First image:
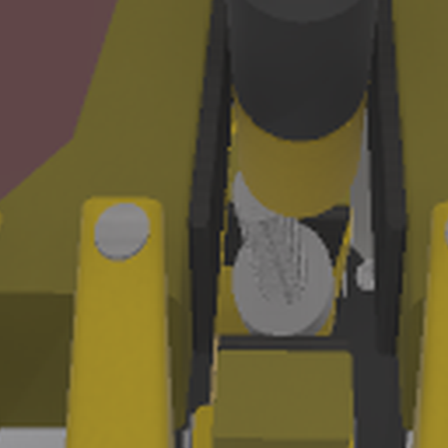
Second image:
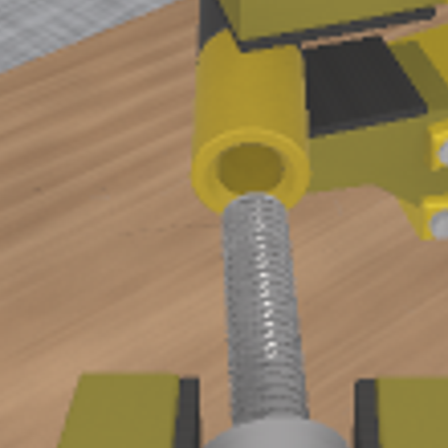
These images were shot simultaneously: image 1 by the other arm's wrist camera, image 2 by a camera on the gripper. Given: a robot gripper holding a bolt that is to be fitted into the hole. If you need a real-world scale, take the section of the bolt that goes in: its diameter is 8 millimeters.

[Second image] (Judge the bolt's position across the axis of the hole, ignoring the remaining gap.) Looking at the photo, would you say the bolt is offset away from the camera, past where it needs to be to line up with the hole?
No

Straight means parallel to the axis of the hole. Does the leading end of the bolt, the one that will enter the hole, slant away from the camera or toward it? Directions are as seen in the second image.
toward

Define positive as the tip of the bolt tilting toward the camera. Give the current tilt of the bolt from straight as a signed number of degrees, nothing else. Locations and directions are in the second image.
5.4

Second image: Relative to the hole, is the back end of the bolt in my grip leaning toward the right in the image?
Yes

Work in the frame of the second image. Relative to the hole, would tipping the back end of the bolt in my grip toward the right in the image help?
No

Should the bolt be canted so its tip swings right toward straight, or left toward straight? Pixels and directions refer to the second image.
Right
